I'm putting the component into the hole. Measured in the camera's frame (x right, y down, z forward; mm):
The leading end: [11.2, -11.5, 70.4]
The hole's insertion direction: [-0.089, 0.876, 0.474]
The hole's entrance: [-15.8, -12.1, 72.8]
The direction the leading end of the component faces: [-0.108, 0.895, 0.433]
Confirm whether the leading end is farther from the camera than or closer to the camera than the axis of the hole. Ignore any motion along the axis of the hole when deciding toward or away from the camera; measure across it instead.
closer
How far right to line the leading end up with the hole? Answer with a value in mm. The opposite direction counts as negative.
-26.9
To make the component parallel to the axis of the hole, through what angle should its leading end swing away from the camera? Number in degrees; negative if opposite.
2.6
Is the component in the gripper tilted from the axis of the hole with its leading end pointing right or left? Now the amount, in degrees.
left, 1.1°
